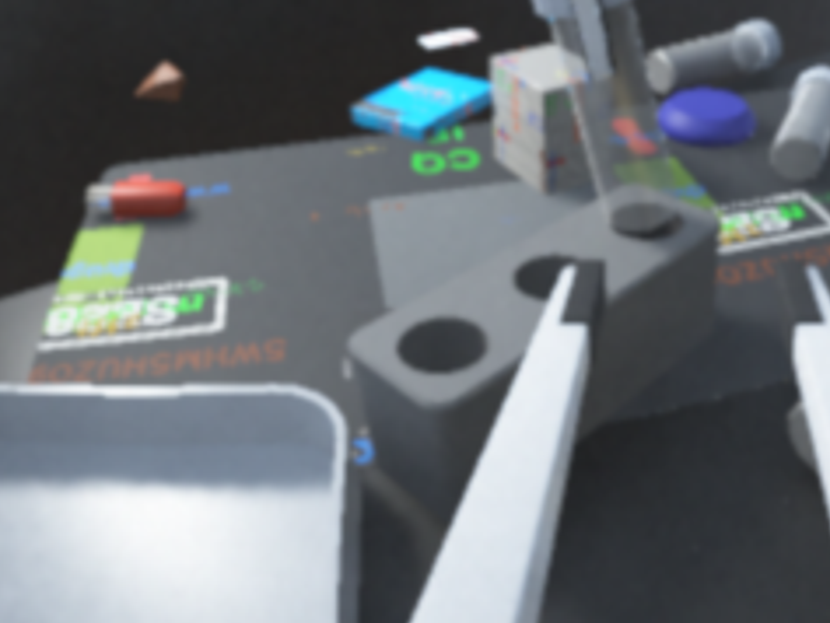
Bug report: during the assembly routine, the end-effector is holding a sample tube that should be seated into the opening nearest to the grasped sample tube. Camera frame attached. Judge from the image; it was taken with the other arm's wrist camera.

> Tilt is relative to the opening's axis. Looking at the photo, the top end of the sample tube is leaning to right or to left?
left
